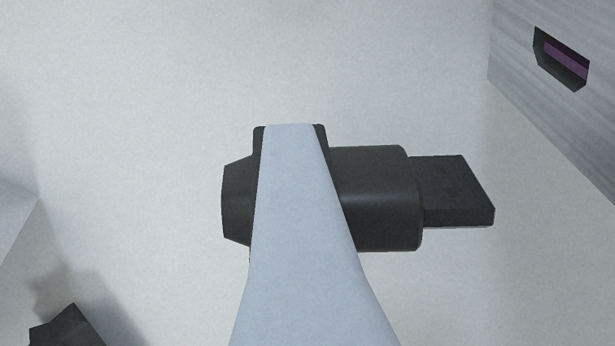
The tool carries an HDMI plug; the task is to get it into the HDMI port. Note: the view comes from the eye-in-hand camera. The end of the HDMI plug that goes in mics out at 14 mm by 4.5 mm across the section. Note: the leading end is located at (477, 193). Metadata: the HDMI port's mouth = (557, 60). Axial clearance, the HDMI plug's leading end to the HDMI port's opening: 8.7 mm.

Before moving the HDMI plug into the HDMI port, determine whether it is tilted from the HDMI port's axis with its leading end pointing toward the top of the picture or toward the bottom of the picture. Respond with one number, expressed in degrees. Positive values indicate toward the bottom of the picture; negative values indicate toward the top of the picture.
1

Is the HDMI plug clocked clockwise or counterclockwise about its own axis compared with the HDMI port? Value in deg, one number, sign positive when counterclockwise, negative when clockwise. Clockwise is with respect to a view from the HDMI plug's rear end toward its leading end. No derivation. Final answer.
0

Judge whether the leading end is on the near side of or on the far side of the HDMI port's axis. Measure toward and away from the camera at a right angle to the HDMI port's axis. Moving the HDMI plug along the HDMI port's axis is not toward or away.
far side

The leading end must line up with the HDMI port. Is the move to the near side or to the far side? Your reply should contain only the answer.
near side

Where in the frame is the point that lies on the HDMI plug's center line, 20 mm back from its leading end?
(329, 197)

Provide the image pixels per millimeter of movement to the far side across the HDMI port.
4.0

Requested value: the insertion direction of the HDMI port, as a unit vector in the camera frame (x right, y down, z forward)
[0.99, -0.07, -0.09]

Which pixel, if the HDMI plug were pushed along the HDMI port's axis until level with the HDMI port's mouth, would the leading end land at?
(543, 189)

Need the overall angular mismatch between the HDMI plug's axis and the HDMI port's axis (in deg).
2
